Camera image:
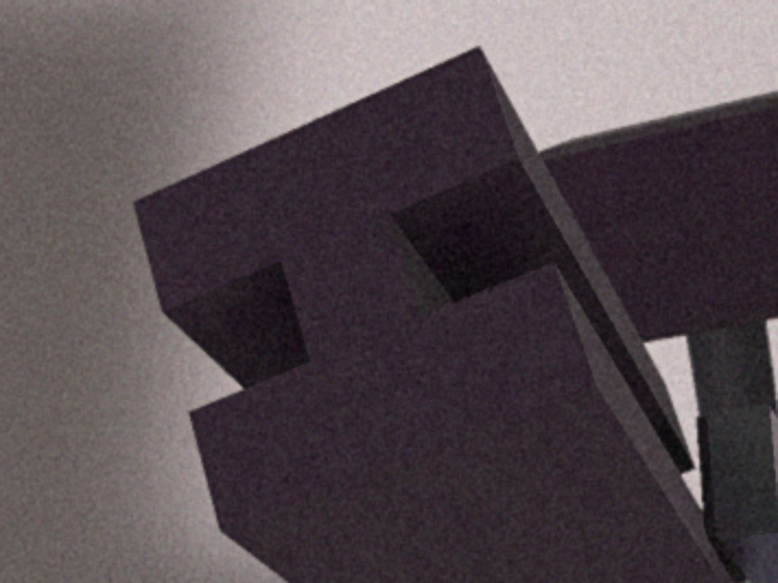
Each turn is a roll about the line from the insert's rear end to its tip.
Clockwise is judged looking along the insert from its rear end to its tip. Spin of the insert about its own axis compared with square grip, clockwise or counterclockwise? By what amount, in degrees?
clockwise, 14°
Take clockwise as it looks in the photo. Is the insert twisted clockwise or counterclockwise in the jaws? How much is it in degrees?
counterclockwise, 14°
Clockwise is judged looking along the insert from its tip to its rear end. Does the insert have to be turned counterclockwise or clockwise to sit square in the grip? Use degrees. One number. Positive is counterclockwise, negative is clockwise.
-14
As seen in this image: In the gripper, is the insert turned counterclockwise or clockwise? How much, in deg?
counterclockwise, 14°
